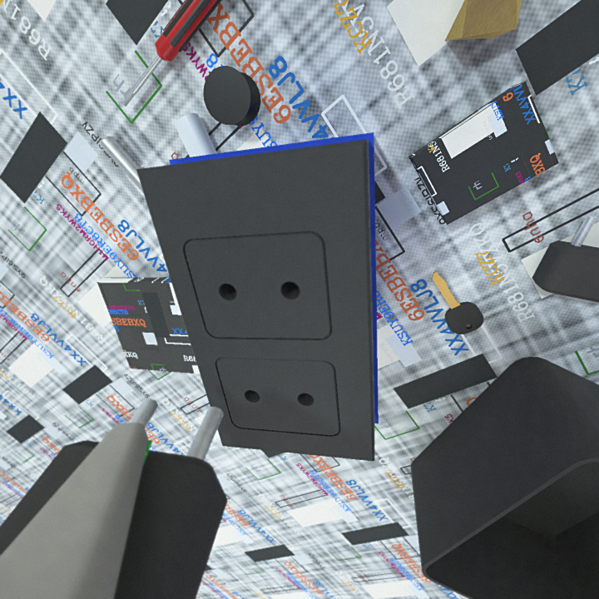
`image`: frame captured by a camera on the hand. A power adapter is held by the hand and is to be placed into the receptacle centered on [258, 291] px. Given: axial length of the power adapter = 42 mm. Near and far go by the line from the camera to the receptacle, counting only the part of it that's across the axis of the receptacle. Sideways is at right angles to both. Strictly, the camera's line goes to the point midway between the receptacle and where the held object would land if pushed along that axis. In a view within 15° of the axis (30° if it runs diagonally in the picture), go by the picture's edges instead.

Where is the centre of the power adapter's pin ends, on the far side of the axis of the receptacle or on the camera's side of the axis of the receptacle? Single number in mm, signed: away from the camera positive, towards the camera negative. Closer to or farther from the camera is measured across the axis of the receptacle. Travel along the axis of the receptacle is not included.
29.7

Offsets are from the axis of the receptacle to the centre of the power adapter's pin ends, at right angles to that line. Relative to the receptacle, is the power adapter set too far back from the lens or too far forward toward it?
Too far back from the lens, 29.7 mm.

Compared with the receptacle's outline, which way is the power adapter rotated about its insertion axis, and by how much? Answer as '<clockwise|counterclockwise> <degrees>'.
clockwise 5

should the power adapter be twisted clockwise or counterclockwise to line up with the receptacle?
counterclockwise

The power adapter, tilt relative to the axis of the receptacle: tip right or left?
left

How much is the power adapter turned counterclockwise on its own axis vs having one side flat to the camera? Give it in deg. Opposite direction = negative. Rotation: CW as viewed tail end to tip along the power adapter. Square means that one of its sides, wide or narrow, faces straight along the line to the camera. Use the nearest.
32

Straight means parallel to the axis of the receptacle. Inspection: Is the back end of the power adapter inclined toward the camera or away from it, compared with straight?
The back end is inclined 8° away from the camera.

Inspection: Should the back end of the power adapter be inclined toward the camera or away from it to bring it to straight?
The back end should be inclined 8° toward the camera.
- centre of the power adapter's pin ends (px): (183, 406)
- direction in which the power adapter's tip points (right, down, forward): [0.18, -0.59, 0.79]
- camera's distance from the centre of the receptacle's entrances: 9.2 cm
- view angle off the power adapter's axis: 62°
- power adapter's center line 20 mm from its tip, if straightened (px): (135, 473)
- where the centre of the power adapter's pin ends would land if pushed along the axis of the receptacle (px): (218, 357)
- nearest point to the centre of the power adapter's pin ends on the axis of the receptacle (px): (227, 332)
